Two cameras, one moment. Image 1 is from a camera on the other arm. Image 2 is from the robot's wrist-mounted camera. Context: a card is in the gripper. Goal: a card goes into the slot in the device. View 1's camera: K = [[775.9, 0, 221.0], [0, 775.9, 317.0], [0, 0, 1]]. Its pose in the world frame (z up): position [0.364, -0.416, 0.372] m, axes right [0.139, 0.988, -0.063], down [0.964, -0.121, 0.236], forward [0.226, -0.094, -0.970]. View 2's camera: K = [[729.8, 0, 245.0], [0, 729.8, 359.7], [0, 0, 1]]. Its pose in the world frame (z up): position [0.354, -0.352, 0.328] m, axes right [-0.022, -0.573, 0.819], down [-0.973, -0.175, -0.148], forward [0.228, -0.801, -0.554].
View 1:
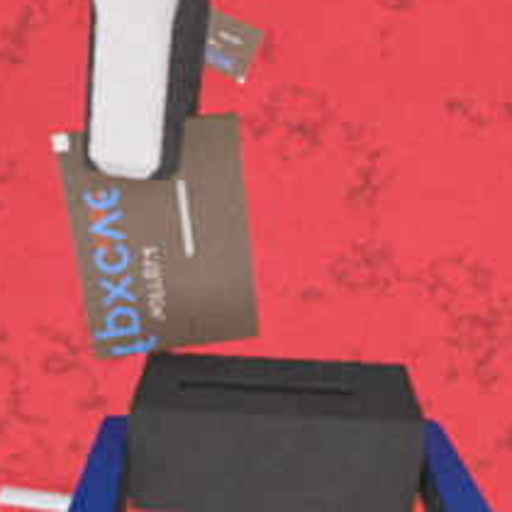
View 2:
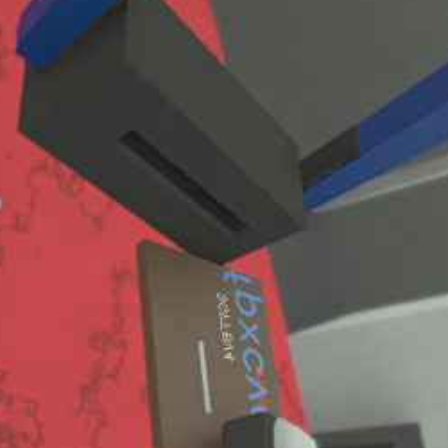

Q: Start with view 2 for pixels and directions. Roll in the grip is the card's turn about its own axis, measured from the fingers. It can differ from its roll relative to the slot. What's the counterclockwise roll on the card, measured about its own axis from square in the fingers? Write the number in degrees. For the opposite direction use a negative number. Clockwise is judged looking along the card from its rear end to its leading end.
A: +14
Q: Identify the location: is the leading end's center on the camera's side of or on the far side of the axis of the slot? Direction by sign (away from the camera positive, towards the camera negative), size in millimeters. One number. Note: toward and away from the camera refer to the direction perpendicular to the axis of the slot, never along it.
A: +14.4
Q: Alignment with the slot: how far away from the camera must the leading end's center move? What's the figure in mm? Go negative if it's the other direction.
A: -14.4
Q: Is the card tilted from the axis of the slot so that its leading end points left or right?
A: Left
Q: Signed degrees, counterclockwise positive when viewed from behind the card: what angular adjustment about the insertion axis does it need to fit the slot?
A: -10
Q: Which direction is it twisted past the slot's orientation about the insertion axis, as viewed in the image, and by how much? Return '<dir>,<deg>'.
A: counterclockwise,10
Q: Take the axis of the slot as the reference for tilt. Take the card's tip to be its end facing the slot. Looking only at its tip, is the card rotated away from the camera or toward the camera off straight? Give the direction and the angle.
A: Toward the camera, 6°
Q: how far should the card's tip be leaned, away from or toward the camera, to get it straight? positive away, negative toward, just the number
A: +6°
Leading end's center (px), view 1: [177, 346]
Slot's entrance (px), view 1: [263, 385]
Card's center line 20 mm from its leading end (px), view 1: [158, 212]
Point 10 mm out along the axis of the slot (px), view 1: [266, 317]
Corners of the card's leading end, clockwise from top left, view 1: [95, 355], [258, 332], [260, 337], [94, 361]
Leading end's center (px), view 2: [203, 262]
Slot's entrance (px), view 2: [188, 190]
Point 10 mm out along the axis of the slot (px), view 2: [189, 253]
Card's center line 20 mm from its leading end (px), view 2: [218, 389]
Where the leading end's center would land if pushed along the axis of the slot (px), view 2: [202, 253]
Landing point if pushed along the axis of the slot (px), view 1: [177, 357]
